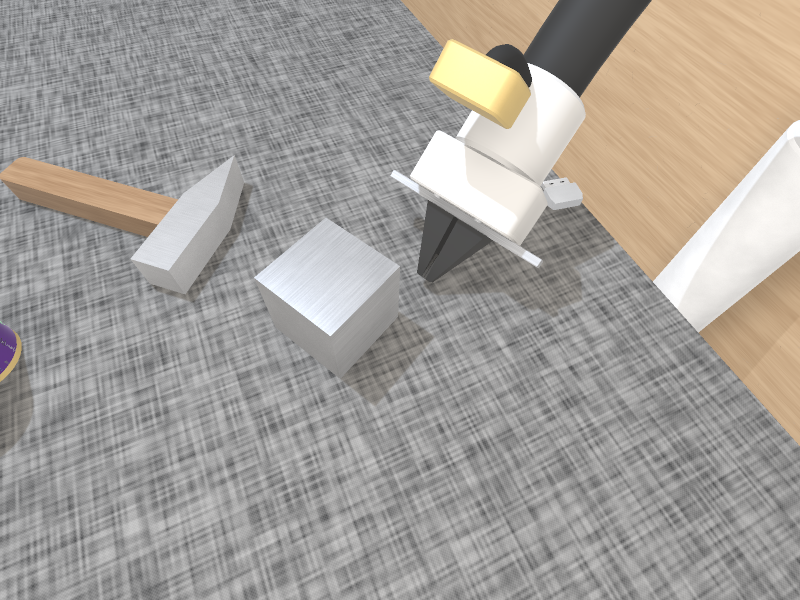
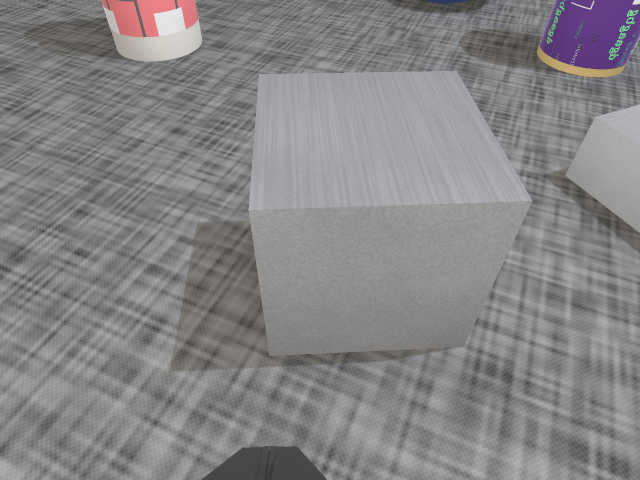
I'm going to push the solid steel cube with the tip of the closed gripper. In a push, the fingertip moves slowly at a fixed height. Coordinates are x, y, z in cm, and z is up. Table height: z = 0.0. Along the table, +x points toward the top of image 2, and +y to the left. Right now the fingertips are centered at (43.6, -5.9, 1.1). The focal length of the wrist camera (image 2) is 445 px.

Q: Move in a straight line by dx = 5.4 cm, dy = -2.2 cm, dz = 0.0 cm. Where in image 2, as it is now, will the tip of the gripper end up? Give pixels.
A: (348, 281)

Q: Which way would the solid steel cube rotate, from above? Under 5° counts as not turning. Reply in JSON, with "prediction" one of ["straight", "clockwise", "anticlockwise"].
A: {"prediction": "straight"}

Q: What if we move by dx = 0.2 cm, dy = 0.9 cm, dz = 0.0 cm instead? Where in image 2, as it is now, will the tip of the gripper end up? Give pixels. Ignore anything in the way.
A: (235, 445)

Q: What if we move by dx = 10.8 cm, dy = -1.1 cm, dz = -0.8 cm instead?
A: (317, 192)
